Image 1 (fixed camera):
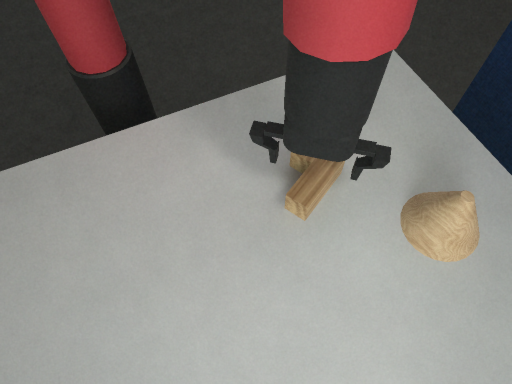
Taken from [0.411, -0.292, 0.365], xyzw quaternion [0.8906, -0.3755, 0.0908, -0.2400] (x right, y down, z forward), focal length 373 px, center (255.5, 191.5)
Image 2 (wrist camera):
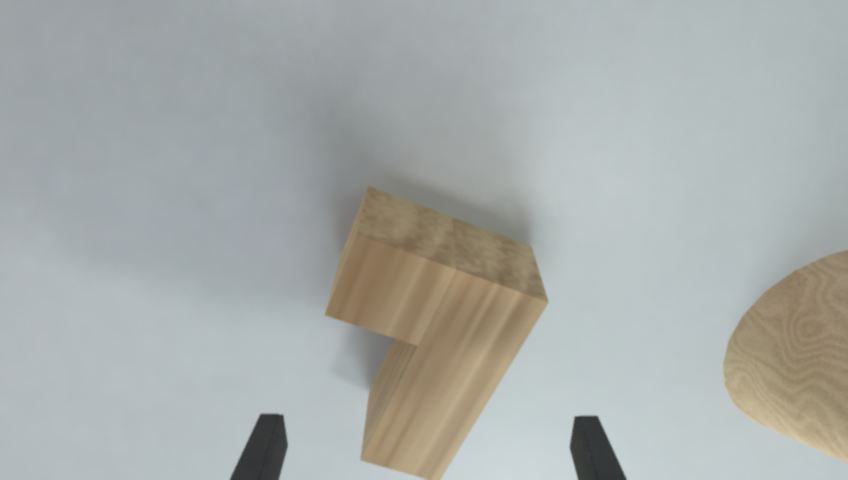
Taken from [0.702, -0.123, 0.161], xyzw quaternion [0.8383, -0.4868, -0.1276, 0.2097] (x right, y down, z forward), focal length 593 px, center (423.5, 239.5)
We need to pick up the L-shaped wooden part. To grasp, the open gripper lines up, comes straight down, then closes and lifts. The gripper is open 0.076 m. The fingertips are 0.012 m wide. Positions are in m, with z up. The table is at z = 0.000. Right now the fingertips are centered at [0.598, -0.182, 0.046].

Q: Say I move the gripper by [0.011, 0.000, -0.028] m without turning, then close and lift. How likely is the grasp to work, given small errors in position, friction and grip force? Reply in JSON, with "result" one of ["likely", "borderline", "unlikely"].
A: {"result": "likely"}

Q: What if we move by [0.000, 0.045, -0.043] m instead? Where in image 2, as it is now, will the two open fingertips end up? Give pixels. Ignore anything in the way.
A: [183, 275] and [426, 276]

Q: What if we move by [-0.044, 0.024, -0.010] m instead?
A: [163, 467] and [414, 468]

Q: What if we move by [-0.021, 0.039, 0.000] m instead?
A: [120, 426] and [404, 428]

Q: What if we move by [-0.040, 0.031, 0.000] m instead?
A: [128, 477] and [397, 479]

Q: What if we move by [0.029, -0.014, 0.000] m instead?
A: [384, 377] and [687, 379]
